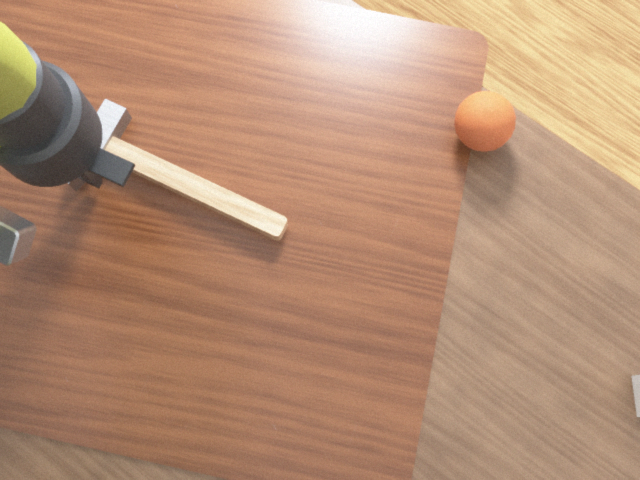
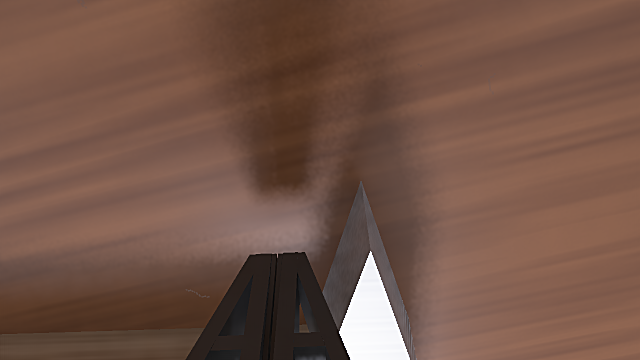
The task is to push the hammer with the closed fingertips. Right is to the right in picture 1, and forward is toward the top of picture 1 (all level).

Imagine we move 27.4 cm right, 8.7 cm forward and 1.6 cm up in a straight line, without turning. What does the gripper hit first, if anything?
The hammer
